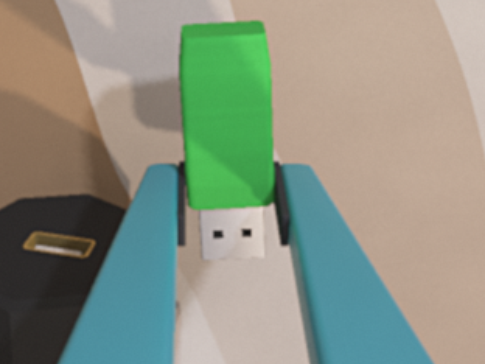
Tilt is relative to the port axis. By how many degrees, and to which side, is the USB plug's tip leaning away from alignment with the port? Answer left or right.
4 degrees, right
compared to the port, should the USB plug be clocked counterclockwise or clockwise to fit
clockwise
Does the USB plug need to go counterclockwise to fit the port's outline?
No
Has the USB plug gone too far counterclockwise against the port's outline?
Yes
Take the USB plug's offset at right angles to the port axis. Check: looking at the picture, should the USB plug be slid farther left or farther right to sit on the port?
Farther left
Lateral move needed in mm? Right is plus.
-34.0 mm
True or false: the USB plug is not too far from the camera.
True
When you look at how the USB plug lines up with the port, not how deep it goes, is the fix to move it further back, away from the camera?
Yes
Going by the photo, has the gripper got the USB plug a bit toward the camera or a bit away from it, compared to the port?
A bit toward the camera, 9.5 mm.
